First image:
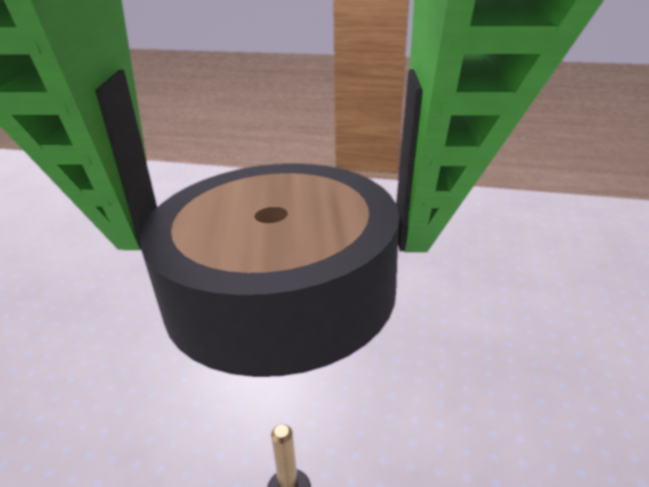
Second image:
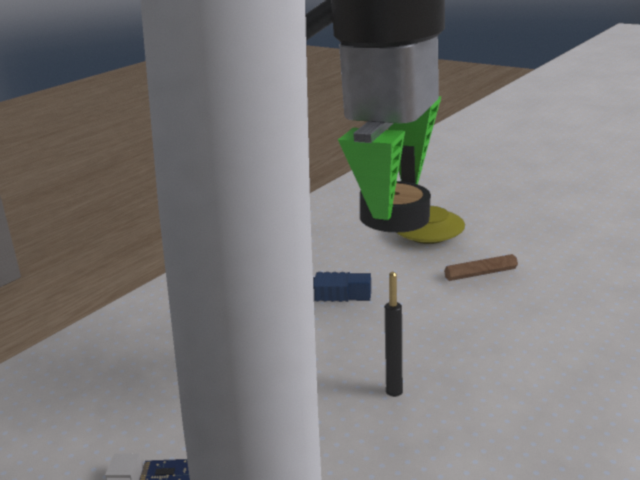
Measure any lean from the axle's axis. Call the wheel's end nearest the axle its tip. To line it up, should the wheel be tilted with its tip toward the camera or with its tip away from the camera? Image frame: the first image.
Tilt it 2° with its tip away from the camera.
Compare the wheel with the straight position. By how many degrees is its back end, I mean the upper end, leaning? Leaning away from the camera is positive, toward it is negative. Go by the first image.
+2°
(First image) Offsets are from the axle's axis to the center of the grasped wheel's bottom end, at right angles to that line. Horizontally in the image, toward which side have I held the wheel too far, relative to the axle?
The right.
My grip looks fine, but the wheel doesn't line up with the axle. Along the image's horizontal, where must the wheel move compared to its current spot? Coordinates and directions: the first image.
To the left of it.
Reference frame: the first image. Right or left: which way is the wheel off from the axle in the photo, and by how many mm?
Right, 3.4 mm
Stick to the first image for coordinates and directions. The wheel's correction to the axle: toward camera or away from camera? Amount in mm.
Toward camera, 2.2 mm.
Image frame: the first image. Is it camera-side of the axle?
No.
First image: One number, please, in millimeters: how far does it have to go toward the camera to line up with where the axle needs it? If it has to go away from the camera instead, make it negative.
+2.2 mm
